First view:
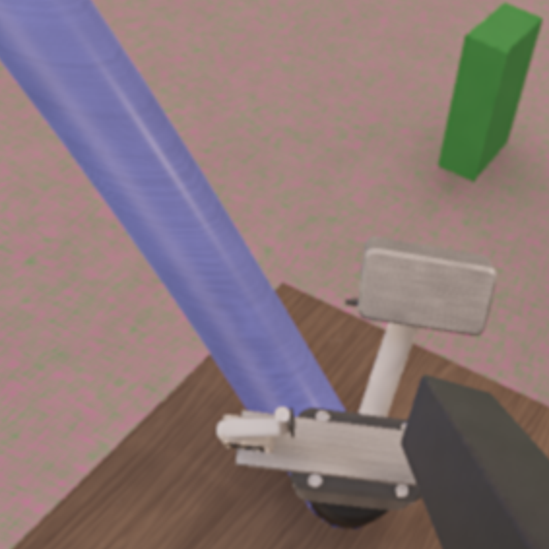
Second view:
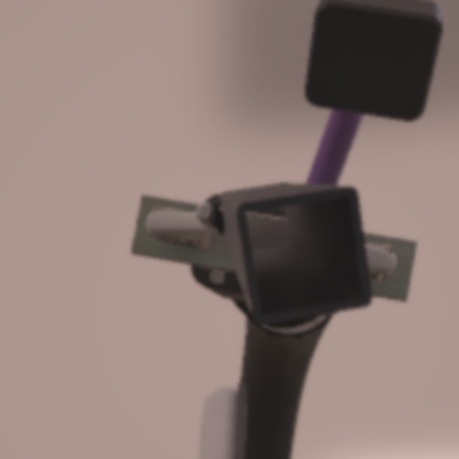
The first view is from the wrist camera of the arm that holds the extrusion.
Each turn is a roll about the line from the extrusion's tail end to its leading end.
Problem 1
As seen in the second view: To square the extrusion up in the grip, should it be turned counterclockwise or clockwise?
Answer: clockwise
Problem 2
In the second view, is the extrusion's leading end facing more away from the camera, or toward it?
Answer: toward
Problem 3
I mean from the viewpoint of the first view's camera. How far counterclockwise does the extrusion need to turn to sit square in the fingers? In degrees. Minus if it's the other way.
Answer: 18.2
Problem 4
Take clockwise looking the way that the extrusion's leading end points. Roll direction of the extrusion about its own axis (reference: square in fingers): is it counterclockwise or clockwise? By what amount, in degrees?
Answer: clockwise, 18.2°
